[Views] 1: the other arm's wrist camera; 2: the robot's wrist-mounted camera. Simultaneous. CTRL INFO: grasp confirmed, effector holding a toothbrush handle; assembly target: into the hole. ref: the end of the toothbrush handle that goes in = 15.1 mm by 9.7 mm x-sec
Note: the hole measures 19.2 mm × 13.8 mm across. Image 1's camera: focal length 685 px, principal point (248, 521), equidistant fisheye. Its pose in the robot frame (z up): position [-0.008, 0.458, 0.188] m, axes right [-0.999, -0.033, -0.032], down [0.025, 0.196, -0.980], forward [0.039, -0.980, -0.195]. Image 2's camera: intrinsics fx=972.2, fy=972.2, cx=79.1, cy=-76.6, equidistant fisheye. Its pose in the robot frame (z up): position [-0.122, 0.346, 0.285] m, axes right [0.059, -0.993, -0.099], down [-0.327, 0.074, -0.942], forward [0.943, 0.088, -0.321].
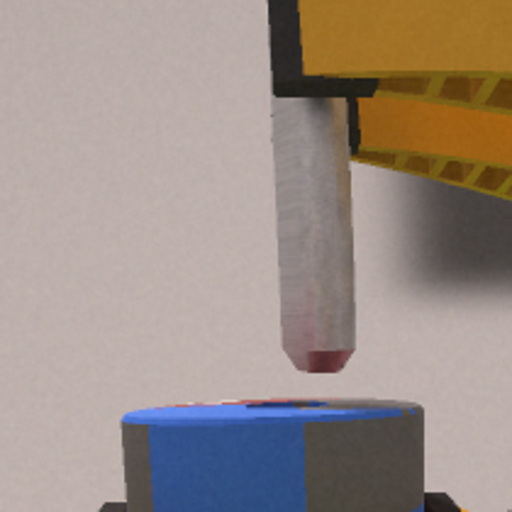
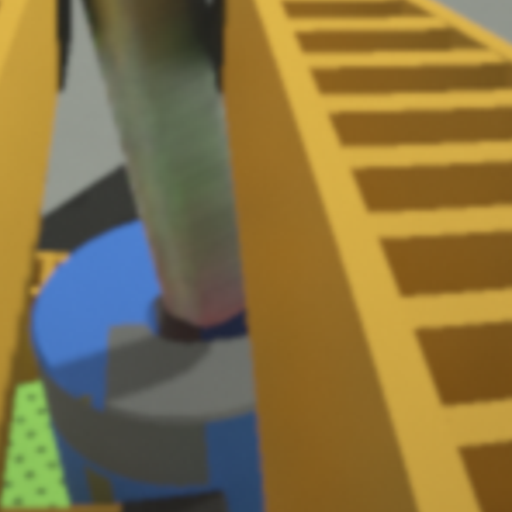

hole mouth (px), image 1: (286, 404)
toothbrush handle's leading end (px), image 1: (318, 370)
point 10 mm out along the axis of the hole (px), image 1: (284, 344)
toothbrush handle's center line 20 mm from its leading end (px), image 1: (314, 251)
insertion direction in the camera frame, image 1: [0.04, 0.97, 0.22]
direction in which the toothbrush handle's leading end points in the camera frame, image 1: [0.05, 0.94, 0.34]
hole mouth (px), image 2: (208, 310)
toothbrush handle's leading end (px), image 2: (219, 307)
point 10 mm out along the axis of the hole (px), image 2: (204, 260)
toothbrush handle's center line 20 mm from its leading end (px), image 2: (193, 196)
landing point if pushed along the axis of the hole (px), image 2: (220, 335)
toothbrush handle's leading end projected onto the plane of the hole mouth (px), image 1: (319, 403)

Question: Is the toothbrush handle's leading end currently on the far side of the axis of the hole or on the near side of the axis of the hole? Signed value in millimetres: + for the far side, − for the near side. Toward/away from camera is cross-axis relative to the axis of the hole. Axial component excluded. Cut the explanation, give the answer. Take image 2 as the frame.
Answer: -5.6

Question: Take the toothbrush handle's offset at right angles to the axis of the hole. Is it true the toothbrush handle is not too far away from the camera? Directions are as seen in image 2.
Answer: Yes

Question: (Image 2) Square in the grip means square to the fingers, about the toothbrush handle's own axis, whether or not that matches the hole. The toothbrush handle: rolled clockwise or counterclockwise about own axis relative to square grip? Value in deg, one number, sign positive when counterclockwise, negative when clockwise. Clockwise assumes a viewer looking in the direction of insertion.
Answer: 27

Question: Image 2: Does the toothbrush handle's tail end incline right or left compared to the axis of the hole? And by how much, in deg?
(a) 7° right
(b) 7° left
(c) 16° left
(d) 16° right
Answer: b

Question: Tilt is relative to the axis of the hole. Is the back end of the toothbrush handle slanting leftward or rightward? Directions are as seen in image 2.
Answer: It slants leftward.

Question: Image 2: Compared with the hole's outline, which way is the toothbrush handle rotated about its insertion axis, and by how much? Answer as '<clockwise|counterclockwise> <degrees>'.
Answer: counterclockwise 27

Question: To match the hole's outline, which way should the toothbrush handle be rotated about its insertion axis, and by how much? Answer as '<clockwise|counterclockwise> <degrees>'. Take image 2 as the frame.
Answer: clockwise 27
